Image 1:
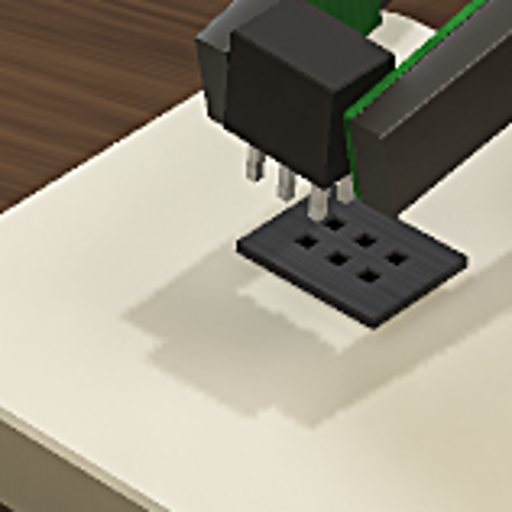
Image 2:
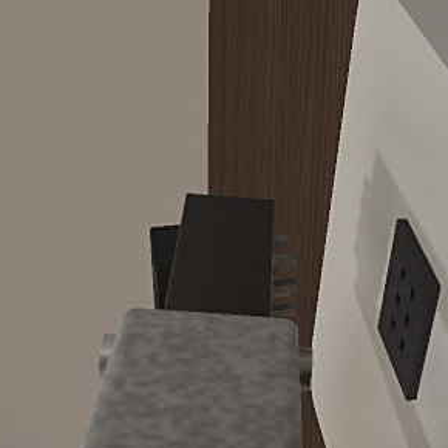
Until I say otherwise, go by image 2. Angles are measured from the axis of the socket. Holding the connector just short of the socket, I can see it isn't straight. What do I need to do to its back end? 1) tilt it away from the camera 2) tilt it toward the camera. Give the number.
2
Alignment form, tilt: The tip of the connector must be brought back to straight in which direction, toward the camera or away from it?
The tip must be brought back 2° away from the camera.
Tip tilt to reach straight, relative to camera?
2° away from the camera.
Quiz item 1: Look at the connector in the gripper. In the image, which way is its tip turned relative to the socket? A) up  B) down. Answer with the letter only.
A
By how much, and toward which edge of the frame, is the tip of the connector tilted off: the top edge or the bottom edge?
3° toward the top edge
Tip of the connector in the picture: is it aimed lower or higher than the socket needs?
higher
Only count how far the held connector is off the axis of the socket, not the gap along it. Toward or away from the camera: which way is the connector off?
Away from the camera
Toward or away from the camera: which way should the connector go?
Toward the camera
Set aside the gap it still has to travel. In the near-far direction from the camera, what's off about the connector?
It's too far from the camera.
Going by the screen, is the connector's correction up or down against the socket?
The correction is down on the screen.
